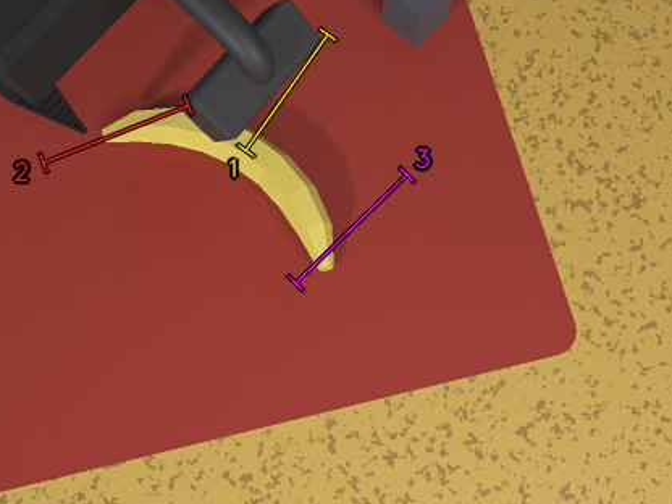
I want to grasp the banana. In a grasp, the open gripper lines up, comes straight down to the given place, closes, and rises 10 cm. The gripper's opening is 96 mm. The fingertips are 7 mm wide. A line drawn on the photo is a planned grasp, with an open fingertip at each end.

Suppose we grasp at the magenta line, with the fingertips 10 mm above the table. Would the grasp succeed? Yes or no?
No
